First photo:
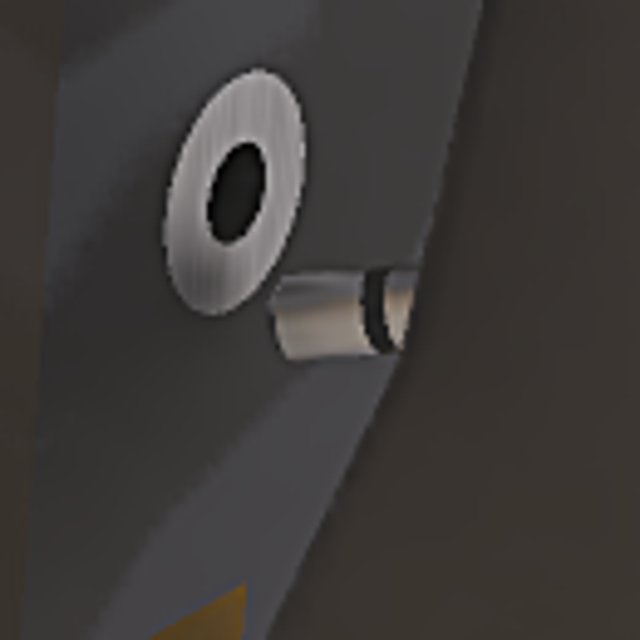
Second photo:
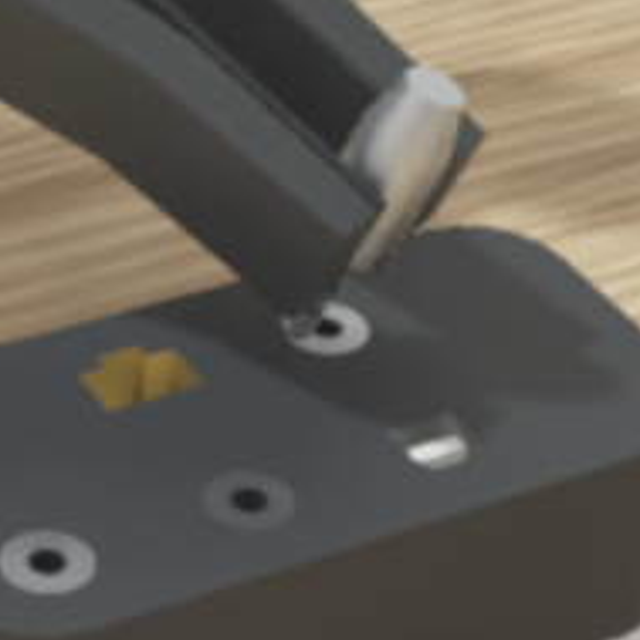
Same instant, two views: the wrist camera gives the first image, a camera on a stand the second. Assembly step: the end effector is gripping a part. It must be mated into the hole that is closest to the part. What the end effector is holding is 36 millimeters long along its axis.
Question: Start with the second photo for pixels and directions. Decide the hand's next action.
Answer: Swing the part's rear end 20 degrees left, pivoting on its tip. Move the part 3 mm right and 4 mm away from the camera. Then push it straight in.
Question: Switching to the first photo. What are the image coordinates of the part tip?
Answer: [280, 319]
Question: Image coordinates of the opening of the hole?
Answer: [236, 193]
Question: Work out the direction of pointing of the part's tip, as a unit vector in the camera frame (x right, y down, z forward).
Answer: [-0.97, 0.09, 0.21]
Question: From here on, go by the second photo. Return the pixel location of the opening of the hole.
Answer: [325, 328]
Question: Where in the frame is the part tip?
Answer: [293, 333]
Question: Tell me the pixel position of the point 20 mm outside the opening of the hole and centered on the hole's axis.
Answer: [342, 181]
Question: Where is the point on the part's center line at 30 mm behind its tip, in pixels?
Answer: [411, 128]
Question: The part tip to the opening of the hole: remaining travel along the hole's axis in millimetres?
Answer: 2 mm
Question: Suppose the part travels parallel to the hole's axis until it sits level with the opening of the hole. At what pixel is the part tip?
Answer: [292, 345]
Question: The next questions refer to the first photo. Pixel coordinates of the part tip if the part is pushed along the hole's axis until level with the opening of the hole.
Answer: [244, 309]
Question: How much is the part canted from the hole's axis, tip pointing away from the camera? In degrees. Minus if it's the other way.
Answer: -4
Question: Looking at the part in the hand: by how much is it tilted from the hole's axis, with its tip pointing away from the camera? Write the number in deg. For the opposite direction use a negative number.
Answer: -4
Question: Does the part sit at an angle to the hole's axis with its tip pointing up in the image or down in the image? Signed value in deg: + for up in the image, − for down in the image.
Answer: -19
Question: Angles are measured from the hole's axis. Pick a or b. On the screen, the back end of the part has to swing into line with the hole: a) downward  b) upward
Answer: a
